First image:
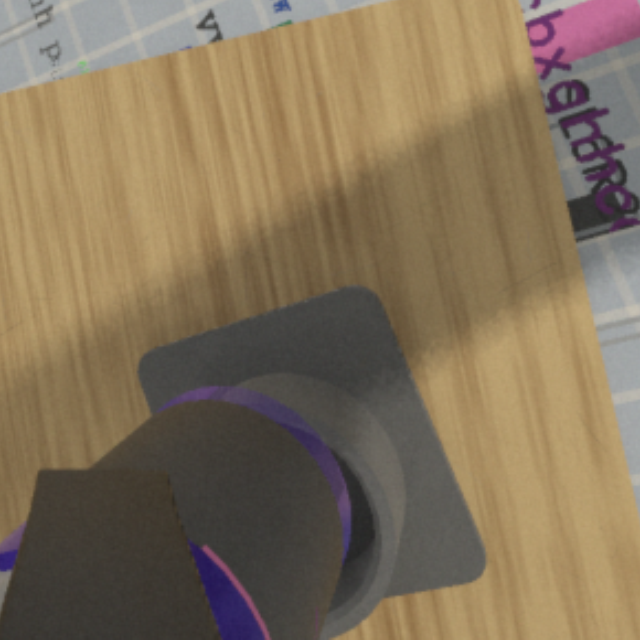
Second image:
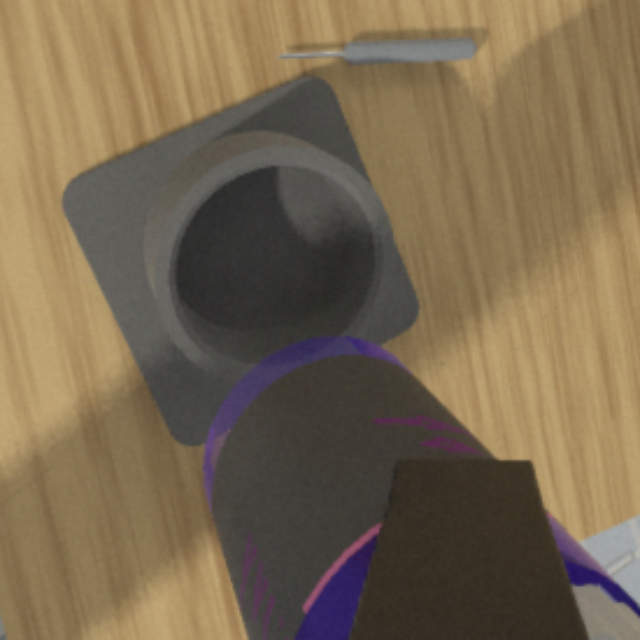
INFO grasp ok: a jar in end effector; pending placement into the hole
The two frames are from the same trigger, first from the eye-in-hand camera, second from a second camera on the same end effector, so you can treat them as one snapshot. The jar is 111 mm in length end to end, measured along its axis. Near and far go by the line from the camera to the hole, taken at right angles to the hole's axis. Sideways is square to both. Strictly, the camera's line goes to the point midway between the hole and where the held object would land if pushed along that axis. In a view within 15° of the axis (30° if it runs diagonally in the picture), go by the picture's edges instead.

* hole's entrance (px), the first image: (271, 521)
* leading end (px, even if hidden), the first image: (237, 496)
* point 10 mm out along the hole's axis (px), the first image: (264, 534)
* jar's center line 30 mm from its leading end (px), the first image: (201, 547)
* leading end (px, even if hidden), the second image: (319, 447)
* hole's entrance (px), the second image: (280, 267)
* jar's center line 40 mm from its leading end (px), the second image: (372, 537)
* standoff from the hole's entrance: 55.5 mm
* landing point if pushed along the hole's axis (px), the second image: (269, 364)
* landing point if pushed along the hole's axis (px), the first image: (283, 428)
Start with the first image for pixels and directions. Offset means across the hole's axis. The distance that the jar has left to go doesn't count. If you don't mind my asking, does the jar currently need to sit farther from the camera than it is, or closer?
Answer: farther
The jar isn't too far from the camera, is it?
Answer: No, it isn't.
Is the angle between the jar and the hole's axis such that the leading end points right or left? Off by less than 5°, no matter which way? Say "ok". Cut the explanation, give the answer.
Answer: ok
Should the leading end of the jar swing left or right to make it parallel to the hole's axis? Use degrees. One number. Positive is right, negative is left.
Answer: 0
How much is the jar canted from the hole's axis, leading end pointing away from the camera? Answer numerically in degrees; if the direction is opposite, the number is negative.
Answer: 0
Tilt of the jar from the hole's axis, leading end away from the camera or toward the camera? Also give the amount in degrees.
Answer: 0°
